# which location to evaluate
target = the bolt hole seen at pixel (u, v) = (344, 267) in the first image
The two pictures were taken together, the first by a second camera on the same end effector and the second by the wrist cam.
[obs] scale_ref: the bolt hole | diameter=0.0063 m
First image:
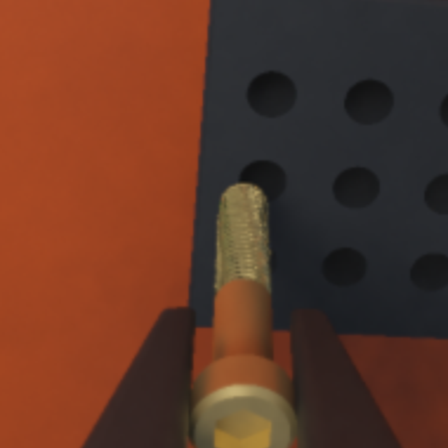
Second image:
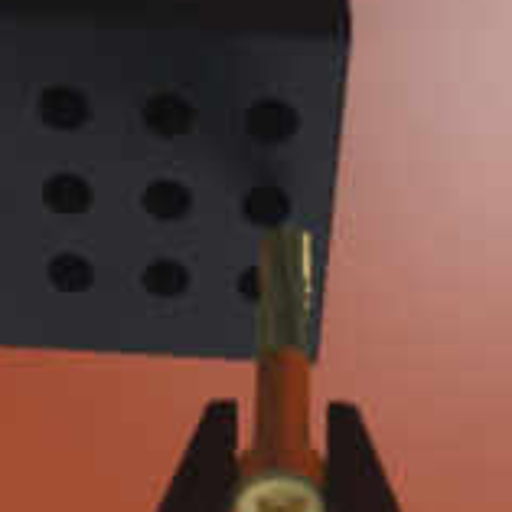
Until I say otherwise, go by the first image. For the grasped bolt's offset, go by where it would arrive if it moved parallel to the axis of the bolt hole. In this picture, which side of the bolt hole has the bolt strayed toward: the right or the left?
It has strayed toward the left.

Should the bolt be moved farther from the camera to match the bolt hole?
Yes
